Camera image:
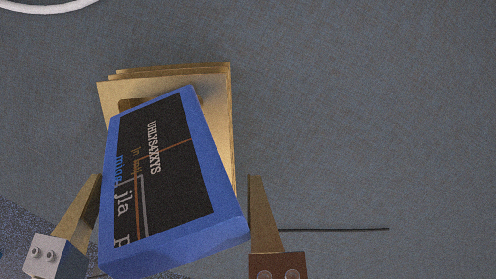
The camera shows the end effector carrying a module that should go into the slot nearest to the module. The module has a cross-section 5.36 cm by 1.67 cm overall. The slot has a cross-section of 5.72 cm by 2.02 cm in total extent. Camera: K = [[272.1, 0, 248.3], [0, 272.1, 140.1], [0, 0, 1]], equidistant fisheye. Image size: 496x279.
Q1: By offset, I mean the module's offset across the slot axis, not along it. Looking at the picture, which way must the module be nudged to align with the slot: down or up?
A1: Down

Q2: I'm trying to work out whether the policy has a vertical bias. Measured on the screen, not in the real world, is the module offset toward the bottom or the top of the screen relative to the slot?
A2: Top

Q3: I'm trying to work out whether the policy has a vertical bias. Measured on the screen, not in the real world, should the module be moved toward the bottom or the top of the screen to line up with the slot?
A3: Bottom

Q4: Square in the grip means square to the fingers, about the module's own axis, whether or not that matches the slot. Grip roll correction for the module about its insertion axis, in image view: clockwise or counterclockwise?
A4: clockwise

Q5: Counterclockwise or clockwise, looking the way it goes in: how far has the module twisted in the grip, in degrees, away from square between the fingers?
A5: counterclockwise, 11.3 degrees

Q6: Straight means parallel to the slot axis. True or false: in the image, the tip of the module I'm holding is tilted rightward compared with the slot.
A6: False

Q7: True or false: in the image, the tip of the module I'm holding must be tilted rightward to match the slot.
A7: True

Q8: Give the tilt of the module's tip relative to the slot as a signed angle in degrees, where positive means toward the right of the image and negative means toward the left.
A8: -19.0°

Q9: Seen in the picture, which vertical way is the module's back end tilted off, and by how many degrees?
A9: Down, 9.0°

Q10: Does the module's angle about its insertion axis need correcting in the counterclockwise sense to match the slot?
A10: No.

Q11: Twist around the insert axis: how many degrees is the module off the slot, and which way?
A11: 13.0°, counterclockwise

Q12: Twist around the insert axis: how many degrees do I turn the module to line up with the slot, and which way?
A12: 13.0°, clockwise
